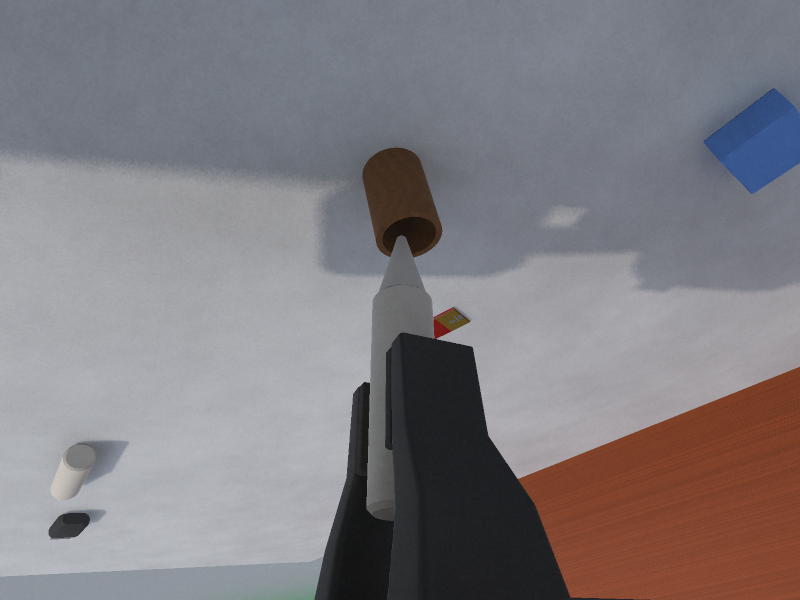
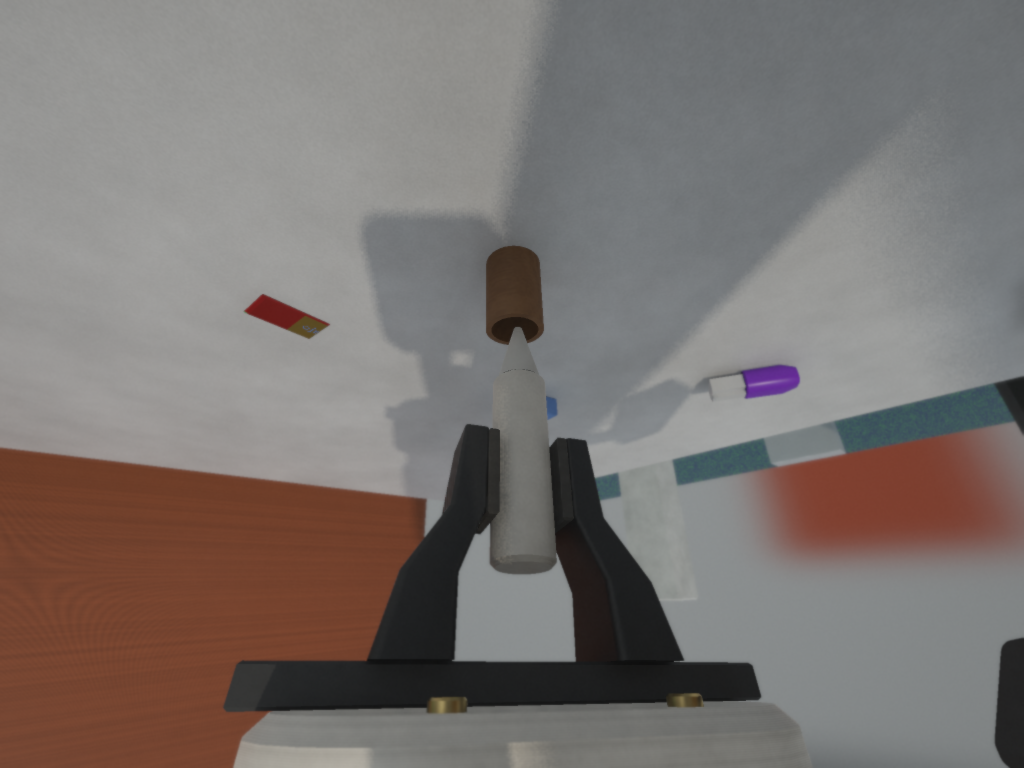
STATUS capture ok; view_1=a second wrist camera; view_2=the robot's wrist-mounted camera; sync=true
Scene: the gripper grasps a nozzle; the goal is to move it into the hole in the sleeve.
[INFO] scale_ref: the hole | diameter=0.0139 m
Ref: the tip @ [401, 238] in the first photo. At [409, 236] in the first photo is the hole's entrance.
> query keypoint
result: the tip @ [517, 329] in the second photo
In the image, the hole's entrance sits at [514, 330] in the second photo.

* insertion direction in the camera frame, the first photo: [-0.18, -0.80, 0.57]
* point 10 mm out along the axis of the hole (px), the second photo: [515, 360]
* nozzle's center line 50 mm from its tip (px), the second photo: [521, 498]
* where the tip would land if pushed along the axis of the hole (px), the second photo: [517, 325]
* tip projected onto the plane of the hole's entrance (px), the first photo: [400, 235]

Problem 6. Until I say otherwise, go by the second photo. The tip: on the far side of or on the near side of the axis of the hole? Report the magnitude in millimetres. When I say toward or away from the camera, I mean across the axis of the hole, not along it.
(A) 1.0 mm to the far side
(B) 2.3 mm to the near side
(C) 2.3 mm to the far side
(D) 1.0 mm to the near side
B

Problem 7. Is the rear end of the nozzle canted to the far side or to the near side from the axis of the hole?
near side

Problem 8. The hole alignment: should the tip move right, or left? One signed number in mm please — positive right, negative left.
-0.9
